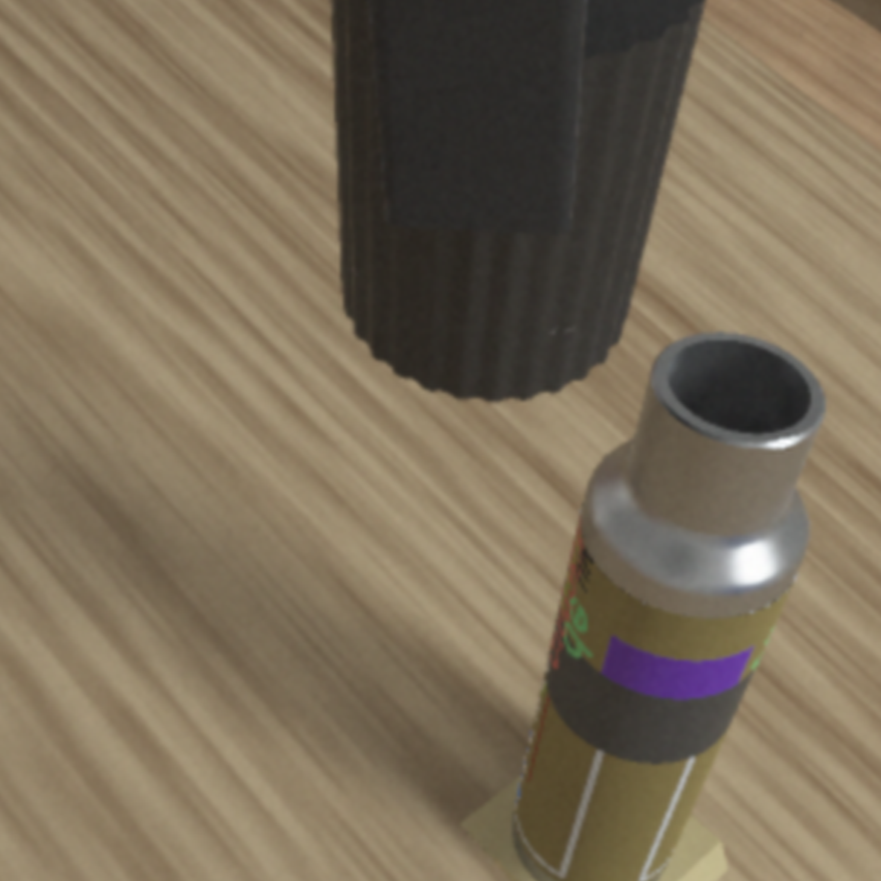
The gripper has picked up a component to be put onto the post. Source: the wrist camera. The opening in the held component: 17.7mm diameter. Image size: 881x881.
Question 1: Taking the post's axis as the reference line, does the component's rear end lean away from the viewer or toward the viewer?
toward

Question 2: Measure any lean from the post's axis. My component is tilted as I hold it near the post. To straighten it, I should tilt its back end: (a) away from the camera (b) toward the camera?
a

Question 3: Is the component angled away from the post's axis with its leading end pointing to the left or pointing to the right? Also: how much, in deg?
1° left

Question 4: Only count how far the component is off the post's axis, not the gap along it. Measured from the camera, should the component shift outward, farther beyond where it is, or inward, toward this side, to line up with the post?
Outward

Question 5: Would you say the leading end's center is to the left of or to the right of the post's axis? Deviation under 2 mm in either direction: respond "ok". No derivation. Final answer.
left

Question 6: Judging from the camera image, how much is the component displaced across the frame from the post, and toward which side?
23.2 mm toward the left
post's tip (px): (739, 385)
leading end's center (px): (485, 291)
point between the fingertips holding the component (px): (502, 96)
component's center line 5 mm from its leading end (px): (490, 243)
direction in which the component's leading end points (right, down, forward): [-0.08, 0.50, 0.86]
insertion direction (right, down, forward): [-0.10, 0.64, 0.77]
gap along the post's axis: 13.5 mm
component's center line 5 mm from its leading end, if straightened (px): (492, 236)
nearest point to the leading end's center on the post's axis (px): (780, 261)
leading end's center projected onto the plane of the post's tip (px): (470, 421)
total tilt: 10°
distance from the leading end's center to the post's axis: 26.6 mm
